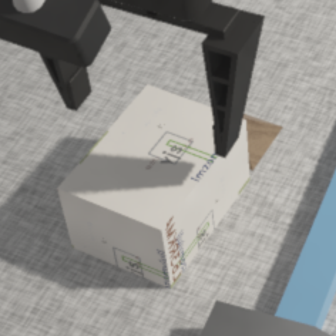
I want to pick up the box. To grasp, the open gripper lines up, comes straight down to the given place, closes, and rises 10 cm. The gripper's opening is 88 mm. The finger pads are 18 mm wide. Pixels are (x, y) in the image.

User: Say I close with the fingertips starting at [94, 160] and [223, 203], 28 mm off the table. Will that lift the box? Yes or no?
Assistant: Yes
